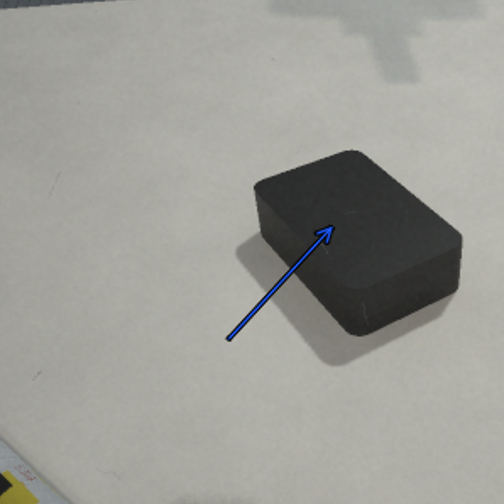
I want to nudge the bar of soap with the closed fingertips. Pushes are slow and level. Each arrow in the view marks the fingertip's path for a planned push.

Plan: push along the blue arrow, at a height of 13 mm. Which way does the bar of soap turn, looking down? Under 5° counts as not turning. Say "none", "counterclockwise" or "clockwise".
clockwise
